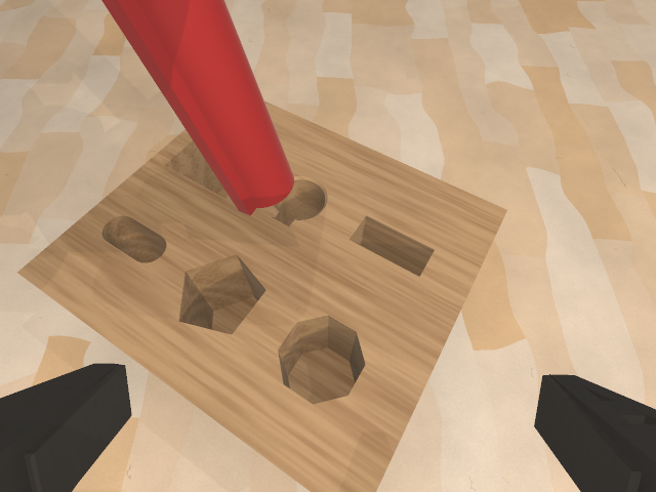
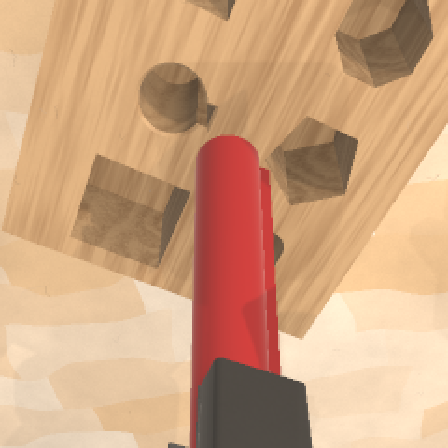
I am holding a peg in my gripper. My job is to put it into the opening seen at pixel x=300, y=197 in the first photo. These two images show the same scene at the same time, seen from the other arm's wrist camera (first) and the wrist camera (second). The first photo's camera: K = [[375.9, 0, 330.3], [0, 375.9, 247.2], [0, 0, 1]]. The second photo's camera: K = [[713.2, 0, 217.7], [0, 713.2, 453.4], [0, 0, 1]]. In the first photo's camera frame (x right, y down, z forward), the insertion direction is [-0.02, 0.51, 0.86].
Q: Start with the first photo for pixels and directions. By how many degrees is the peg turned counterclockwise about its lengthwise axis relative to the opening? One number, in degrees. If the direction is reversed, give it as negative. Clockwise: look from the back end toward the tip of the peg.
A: 2

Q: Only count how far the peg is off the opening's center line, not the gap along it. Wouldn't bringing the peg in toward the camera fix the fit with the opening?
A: No

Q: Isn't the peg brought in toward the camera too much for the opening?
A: Yes

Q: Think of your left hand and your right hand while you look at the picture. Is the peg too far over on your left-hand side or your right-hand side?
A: It's too far over on the left-hand side.

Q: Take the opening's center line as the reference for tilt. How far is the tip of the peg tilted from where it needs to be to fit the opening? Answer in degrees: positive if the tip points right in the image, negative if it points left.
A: +11°

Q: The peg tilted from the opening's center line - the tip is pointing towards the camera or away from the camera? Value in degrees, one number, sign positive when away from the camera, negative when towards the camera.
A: -3
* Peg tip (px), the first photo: (267, 186)
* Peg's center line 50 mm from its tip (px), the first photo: (193, 39)
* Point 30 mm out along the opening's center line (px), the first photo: (295, 144)
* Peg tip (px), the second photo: (227, 161)
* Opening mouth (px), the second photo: (171, 101)
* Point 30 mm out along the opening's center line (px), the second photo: (166, 144)
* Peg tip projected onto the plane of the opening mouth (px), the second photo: (227, 122)
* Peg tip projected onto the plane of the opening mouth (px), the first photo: (276, 230)

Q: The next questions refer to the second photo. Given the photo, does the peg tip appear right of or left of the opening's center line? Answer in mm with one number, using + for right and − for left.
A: 18.1

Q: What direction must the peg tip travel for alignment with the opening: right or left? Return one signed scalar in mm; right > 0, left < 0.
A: -18.1
